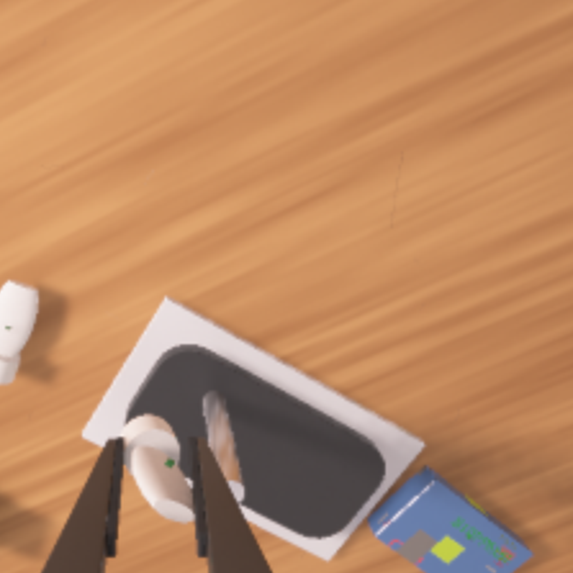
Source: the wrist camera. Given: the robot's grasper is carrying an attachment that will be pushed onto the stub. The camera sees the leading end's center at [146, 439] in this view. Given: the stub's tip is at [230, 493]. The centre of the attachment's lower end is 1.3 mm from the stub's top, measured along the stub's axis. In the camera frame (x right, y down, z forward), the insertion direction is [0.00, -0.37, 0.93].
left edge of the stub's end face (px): [216, 494]
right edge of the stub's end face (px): [244, 491]
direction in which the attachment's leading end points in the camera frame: [-0.19, -0.31, 0.93]
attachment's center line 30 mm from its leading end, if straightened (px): [143, 515]
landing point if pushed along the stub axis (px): [146, 436]

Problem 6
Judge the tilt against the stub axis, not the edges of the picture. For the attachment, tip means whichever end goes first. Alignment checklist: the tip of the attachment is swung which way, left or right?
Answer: left

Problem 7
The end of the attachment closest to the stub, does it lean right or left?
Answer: It leans left.

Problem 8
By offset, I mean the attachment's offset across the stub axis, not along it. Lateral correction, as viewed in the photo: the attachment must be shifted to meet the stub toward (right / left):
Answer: Right

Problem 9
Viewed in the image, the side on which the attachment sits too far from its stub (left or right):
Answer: Left

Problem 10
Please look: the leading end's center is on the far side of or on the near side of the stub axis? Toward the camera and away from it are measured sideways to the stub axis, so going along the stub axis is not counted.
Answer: near side

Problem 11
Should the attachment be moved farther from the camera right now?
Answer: Yes

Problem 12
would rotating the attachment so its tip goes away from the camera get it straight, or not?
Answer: no

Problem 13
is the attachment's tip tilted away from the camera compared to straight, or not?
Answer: yes
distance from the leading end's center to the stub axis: 26.0 mm
